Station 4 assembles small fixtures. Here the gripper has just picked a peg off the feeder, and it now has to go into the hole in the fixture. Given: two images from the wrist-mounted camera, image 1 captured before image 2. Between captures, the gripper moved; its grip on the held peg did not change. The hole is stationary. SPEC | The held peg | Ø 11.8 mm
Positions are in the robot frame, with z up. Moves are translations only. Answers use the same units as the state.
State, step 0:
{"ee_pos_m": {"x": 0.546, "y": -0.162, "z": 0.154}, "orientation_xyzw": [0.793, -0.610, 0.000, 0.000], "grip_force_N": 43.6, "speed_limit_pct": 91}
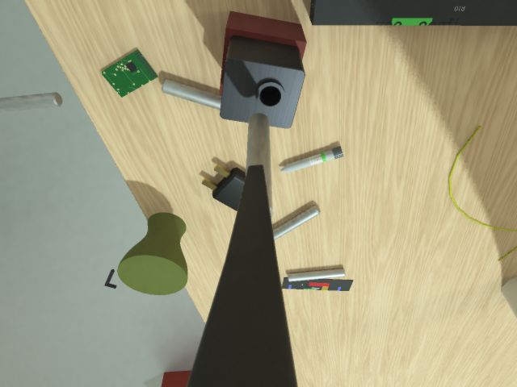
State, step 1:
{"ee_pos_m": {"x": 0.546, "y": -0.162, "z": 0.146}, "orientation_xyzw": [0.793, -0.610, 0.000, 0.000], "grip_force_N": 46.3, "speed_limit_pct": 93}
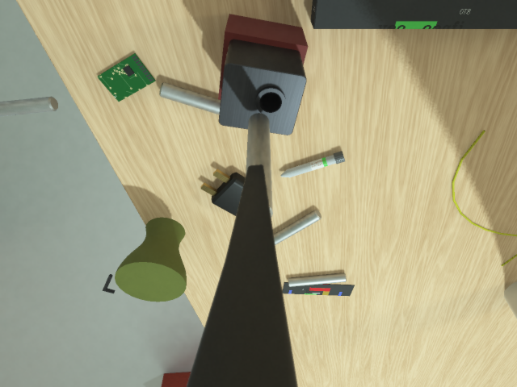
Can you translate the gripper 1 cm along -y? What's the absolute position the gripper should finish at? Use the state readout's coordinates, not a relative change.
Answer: {"x": 0.546, "y": -0.172, "z": 0.146}
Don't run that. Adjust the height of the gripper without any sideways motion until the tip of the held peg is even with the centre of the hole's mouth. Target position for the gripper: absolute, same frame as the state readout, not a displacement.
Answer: {"x": 0.546, "y": -0.162, "z": 0.138}
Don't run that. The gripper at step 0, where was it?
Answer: {"x": 0.546, "y": -0.162, "z": 0.154}
